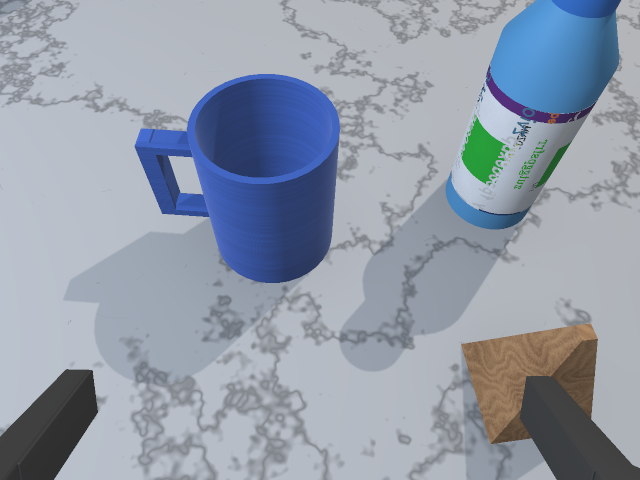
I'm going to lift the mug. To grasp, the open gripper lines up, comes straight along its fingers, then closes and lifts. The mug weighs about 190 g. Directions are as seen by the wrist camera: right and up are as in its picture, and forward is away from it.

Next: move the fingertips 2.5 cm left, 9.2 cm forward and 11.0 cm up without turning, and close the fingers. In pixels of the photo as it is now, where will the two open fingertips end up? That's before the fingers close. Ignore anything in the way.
(131, 71) and (380, 77)

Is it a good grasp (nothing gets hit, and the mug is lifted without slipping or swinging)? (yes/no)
no
